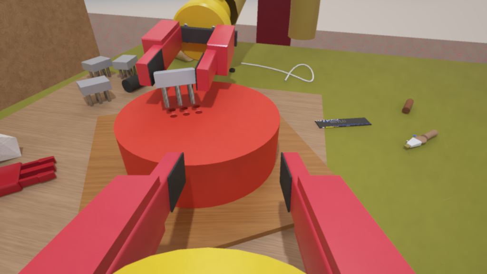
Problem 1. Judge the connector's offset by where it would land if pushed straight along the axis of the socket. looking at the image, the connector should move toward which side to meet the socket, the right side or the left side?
the right side
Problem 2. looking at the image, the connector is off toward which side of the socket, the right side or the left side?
the left side
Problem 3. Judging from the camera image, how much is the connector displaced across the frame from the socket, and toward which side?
4.3 mm toward the left
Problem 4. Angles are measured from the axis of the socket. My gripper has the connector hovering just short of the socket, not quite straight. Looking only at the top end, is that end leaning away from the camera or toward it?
Away from the camera.
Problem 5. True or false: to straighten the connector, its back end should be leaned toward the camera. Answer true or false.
true
